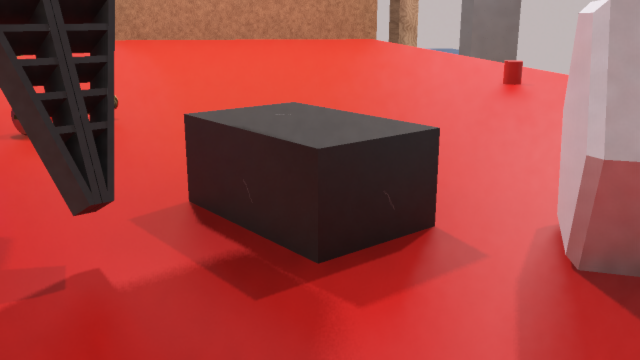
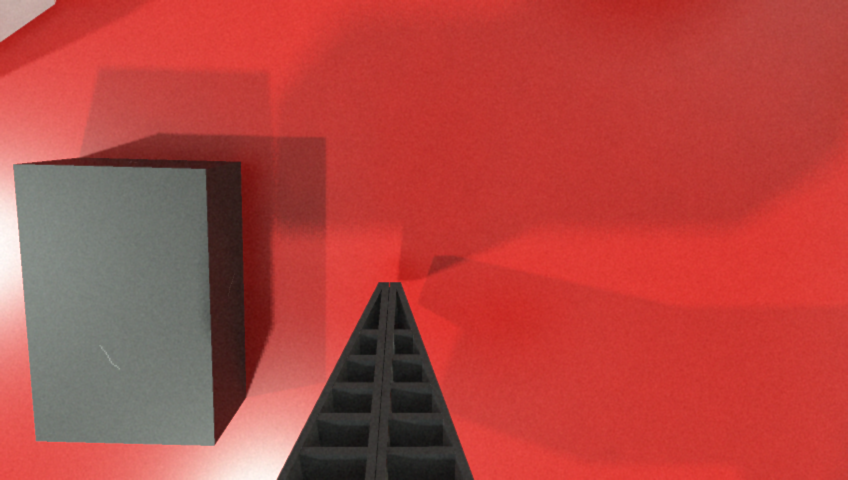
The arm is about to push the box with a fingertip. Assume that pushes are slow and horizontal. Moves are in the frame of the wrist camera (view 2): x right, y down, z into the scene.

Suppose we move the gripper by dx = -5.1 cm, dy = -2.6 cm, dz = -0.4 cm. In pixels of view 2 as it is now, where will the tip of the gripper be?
(193, 202)

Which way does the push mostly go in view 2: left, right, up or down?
left

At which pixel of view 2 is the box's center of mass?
(143, 294)

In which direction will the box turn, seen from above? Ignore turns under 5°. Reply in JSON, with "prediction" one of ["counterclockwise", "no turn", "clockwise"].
{"prediction": "counterclockwise"}

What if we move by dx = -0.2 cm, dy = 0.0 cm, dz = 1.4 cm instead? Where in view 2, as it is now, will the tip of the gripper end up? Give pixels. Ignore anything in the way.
(386, 298)

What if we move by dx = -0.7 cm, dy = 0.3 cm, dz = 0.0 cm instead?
(365, 314)
